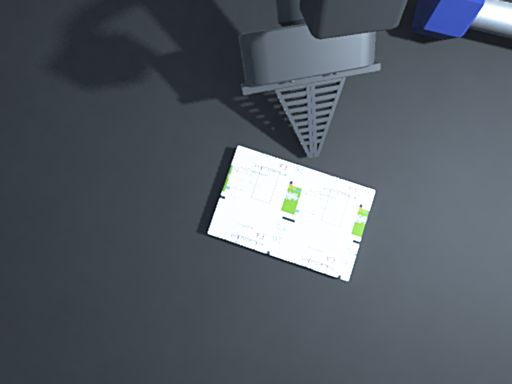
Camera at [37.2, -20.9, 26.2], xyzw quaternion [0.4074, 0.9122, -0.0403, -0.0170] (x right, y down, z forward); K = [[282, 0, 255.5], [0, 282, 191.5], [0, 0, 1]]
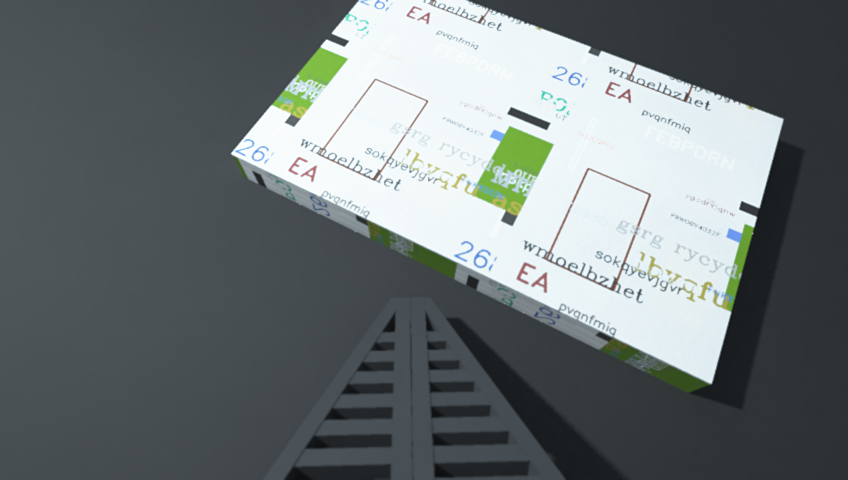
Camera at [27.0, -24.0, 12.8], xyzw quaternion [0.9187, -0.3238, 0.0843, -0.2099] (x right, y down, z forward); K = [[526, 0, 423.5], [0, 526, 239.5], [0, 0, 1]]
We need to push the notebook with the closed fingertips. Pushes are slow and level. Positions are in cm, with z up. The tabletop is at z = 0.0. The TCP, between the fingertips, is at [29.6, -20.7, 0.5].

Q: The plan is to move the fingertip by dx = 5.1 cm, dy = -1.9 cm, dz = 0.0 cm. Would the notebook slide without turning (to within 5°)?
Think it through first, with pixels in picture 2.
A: The push goes from [410, 308] to [608, 246].
In picture 2, it goes mostly right.
The center of mass is at [512, 147].
The push's line passes below the center of mass.
Pushing right, below the center of mass, turns it counterclockwise.
Answer: No.

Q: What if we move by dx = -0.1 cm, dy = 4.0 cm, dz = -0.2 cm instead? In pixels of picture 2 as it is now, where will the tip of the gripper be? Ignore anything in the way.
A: [316, 204]

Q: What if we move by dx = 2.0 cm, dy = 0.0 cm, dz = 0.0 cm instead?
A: [472, 262]
